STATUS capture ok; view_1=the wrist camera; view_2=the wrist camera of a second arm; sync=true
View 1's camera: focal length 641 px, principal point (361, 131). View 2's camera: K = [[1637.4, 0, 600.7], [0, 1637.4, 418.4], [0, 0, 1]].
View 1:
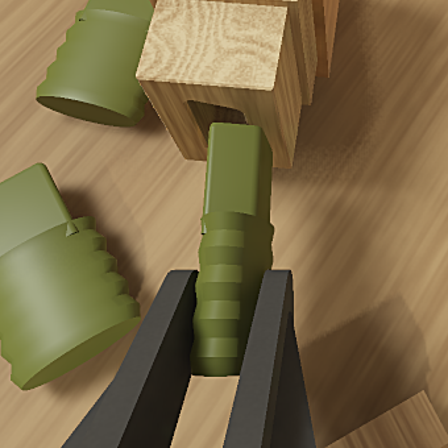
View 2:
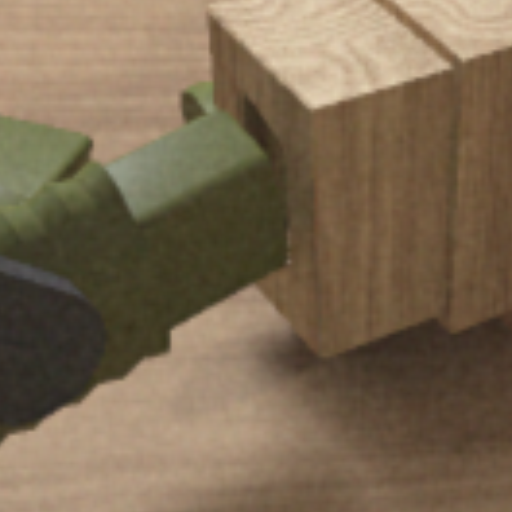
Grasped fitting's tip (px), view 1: (244, 139)
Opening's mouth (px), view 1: (222, 129)
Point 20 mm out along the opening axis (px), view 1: (202, 224)
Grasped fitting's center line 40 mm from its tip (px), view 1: (231, 359)
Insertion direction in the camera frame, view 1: [0.09, -0.89, 0.44]
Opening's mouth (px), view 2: (264, 188)
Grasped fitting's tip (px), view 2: (259, 193)
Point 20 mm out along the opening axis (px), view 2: (105, 239)
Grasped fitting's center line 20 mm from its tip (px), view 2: (105, 275)
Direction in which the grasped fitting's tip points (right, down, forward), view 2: [0.74, -0.50, 0.44]
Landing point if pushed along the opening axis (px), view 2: (286, 185)
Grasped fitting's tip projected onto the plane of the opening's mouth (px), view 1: (247, 122)
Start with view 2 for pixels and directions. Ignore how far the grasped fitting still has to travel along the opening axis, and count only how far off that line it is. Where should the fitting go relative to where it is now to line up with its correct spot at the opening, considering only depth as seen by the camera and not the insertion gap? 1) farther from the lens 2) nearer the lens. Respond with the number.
1
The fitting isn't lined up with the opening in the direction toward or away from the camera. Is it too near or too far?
Too near
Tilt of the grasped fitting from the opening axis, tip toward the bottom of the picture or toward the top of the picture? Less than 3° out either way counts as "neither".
Up
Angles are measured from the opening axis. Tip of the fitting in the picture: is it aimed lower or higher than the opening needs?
higher
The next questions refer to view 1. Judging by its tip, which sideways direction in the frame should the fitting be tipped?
Right
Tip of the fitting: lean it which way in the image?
Right
